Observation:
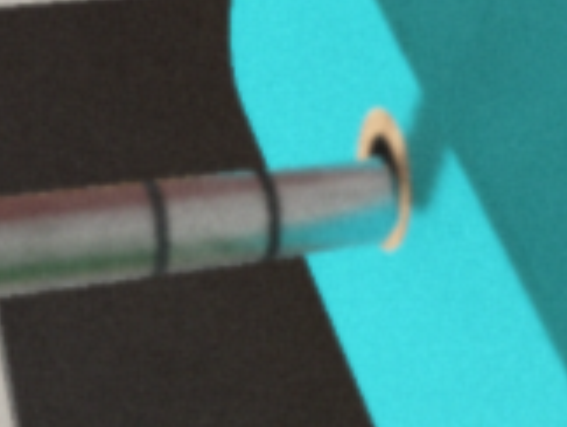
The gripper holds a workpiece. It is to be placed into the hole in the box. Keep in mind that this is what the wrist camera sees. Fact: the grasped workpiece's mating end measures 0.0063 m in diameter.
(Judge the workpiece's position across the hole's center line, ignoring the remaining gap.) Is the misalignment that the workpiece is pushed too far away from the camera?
No
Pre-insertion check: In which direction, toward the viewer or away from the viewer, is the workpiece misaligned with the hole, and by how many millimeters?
Toward the viewer, 4.9 mm
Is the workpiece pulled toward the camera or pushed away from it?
pulled
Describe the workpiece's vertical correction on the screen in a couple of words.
Move it up
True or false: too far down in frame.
True
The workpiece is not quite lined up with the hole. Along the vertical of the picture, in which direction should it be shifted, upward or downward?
Upward
